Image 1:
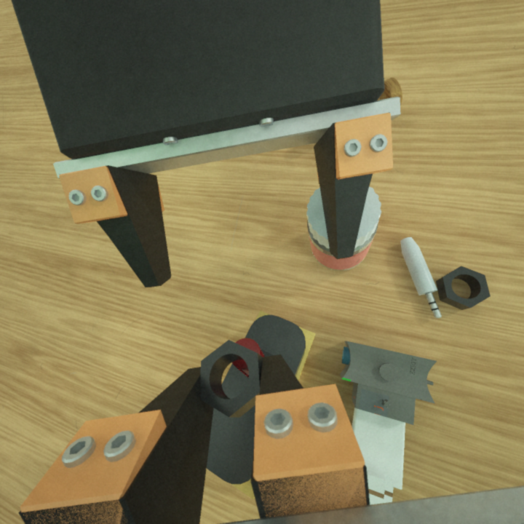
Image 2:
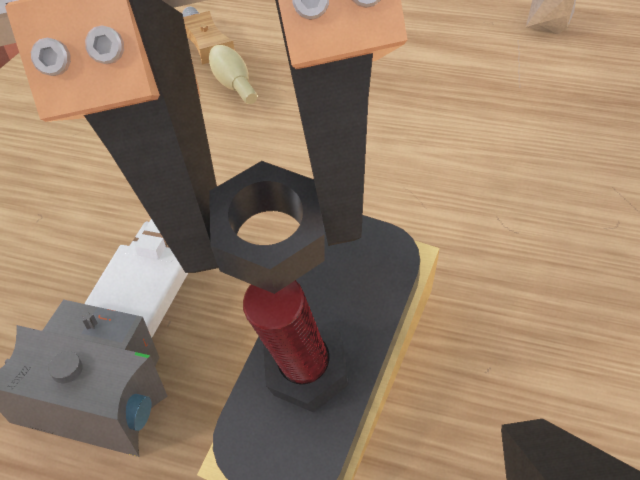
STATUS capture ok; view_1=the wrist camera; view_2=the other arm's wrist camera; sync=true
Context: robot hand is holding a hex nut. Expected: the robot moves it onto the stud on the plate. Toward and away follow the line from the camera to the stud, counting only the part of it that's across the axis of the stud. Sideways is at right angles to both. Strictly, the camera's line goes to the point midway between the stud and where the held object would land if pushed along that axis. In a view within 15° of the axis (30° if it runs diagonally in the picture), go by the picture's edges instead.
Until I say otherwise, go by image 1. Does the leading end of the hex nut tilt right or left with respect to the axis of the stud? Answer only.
Right

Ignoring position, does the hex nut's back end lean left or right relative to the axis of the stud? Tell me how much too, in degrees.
7° left
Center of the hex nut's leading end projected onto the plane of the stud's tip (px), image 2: [275, 252]
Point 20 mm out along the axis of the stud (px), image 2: [247, 251]
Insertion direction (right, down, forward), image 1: [0.13, 0.52, 0.84]
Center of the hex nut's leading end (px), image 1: [239, 379]
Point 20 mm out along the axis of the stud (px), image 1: [232, 338]

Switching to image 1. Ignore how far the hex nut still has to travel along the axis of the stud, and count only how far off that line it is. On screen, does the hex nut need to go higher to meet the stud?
Yes

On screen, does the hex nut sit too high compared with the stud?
No
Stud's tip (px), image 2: [272, 299]
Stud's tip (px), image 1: [244, 353]
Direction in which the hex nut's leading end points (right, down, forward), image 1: [0.25, 0.50, 0.83]
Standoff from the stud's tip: 5.0 mm
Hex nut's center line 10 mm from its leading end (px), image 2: [265, 212]
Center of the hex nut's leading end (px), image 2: [270, 240]
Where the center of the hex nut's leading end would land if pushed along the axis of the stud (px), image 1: [242, 381]
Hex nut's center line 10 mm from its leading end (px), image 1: [229, 375]
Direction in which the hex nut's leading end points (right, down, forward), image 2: [0.01, 0.49, 0.87]

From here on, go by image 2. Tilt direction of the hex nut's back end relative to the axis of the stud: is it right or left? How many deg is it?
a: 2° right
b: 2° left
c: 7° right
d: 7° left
c
